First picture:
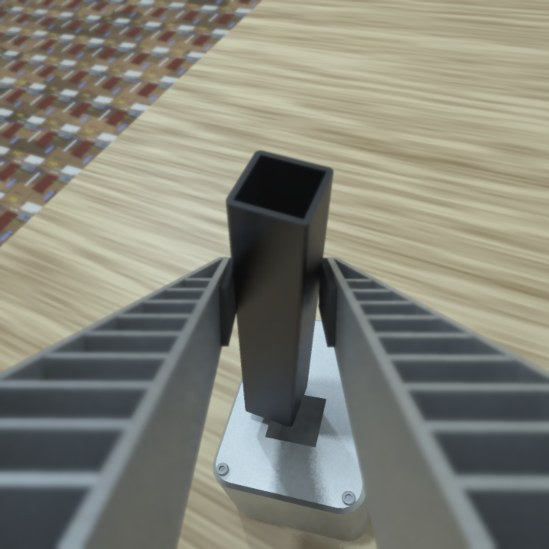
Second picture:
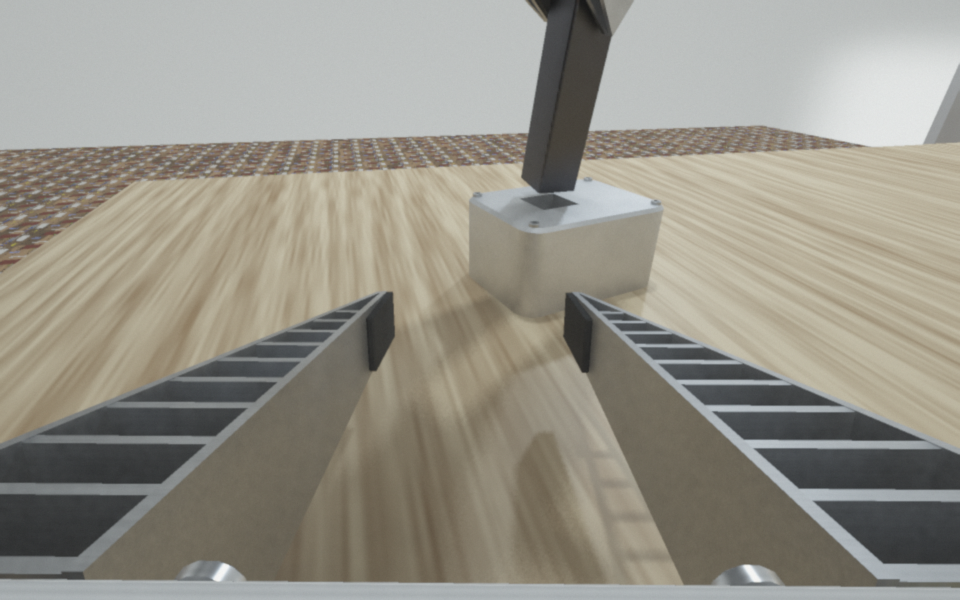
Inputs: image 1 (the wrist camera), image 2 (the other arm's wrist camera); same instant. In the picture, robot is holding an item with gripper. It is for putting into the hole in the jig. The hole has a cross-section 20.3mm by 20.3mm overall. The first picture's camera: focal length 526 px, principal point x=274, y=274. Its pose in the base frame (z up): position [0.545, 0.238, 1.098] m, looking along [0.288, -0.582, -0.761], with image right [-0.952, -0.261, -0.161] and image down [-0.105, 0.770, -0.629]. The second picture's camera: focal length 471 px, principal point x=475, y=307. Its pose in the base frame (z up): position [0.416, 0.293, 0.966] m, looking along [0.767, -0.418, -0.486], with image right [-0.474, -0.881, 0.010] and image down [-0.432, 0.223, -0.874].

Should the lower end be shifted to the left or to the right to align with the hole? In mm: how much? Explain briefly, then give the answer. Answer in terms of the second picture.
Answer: Lower end at x=547, y=183, hole at x=548, y=201
Gap along the axis ≈ 5.7 mm
Pushed straight in, it lands at x=546, y=195
Its miss has a component of 3.0 px to the left
Scale that way ≈ 2.1 px/mm
Offset = 3.0 / 2.1 = 1.4 mm
Answer: 1.4 mm right
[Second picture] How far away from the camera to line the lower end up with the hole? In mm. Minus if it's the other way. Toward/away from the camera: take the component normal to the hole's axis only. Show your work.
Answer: The second picture: lower end at x=547, y=183, hole at x=548, y=201
The first picture: lower end at x=276, y=396, hole at x=296, y=417
Let g be the gap along the axis, d the offset away from the second picture's camera, and s the offset to the right in the second picture
s ≈ -1.4 mm
In the second picture it looks 8.2 mm out along the axis: 0.96 g + 0.28 d = 8.2
In the first picture it looks 9.9 mm out along the axis: 0.43 g + 0.83 d + 0.35 s = 9.9
Solving: g = 5.8 mm, d = 9.5 mm
Answer: -9.5
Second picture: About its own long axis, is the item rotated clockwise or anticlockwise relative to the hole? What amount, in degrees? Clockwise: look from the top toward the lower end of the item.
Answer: 6° clockwise
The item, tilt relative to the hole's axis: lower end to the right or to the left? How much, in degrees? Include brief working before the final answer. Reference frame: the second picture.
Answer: Lower end at x=547, y=183
50 mm back along its center line: x=570, y=70
If it were straight, that would be at x=556, y=68
The difference has a component of 13.6 px to the right
At about 2.38 px/mm, that's 13.6 / 2.38 = 5.7 mm
Its top leans asin(5.7 / 50) = 7° that way, so its lower end points to the left
Answer: 7° left
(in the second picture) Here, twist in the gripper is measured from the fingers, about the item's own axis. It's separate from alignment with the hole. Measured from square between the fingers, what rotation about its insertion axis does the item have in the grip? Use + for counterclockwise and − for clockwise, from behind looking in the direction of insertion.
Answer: -20°
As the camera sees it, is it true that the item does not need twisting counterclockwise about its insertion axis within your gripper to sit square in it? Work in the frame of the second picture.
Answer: No
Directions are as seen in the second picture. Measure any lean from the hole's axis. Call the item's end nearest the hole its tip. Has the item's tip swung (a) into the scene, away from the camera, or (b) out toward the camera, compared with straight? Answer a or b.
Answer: a
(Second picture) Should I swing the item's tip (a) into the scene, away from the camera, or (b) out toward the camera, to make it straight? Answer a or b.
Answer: b
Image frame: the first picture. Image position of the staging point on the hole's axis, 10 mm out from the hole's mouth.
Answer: x=292, y=406
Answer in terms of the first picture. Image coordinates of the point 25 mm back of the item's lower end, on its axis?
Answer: x=277, y=367
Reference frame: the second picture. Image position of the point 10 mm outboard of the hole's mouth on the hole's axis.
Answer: x=550, y=180
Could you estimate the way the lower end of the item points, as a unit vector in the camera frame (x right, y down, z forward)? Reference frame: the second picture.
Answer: [-0.10, 0.79, 0.60]
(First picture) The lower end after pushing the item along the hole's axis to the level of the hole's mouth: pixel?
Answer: x=278, y=403
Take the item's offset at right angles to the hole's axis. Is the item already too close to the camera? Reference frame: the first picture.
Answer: No
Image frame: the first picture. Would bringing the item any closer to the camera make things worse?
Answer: No
